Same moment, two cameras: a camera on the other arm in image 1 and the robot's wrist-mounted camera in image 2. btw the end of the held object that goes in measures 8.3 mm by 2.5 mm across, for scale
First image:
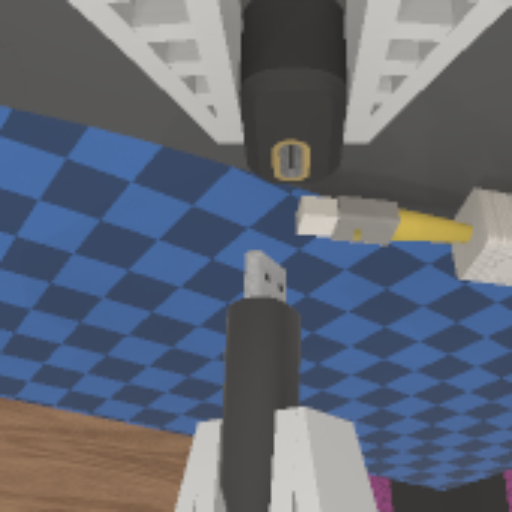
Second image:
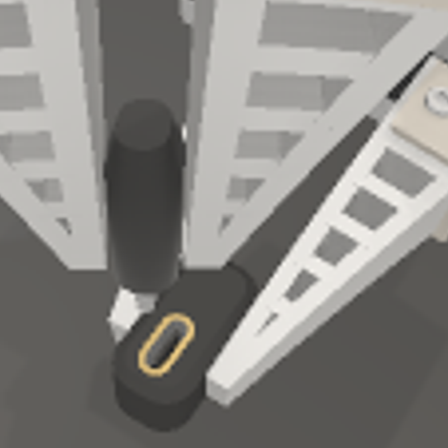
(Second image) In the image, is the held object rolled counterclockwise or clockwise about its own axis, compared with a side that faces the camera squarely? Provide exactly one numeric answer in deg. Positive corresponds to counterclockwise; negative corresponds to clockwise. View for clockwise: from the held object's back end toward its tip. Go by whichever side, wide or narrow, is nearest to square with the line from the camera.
-8

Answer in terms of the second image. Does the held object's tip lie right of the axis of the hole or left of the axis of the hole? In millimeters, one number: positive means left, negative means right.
2.7

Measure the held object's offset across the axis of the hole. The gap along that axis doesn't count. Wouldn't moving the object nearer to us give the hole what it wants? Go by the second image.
Yes

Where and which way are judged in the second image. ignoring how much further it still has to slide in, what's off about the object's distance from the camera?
it's too far

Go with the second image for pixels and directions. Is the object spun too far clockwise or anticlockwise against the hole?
anticlockwise

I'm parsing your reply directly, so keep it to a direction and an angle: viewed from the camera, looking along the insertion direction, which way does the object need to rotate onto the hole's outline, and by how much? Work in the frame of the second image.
clockwise 27°
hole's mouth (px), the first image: (291, 161)
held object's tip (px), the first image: (266, 261)
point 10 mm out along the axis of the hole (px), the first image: (291, 222)
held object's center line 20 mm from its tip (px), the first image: (261, 408)
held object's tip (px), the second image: (148, 286)
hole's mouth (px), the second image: (166, 344)
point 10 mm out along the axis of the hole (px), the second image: (167, 316)
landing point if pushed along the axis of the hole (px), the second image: (148, 332)
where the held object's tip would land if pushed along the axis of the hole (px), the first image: (268, 161)

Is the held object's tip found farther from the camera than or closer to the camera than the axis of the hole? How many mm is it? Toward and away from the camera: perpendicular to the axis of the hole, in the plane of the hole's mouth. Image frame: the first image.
0.0 mm

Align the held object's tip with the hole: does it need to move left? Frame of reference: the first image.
no

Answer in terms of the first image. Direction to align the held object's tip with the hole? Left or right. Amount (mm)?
3.3 mm right
